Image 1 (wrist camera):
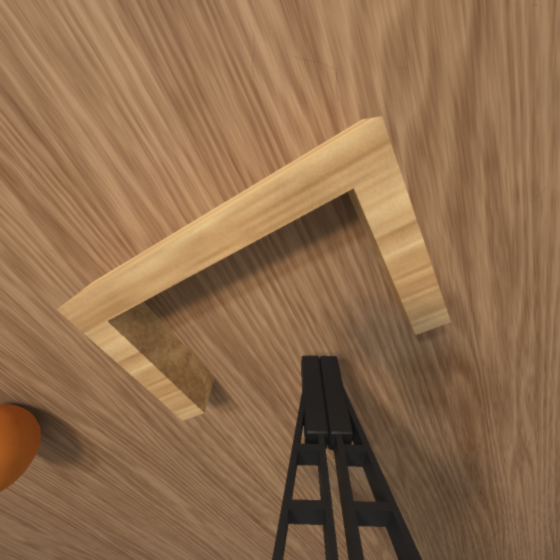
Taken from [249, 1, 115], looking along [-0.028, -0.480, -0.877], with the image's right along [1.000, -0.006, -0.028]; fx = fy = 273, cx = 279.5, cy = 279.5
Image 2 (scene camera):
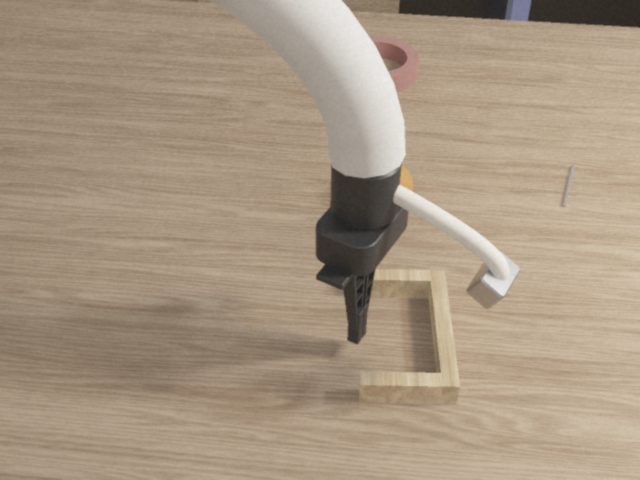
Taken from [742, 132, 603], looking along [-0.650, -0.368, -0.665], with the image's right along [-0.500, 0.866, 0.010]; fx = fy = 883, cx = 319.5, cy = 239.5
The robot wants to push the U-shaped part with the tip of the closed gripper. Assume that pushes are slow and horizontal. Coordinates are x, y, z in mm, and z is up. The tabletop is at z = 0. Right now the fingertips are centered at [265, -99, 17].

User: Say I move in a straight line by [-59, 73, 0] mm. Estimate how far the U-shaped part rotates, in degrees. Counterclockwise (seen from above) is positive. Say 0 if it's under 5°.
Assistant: 0

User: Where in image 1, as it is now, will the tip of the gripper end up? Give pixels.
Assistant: [169, 214]

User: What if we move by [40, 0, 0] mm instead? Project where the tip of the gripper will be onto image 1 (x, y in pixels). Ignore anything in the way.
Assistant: [401, 364]

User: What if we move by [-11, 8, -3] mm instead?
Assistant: [296, 347]

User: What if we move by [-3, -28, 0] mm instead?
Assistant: [309, 401]

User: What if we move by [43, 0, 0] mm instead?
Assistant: [407, 364]

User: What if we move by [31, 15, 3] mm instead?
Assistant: [391, 345]
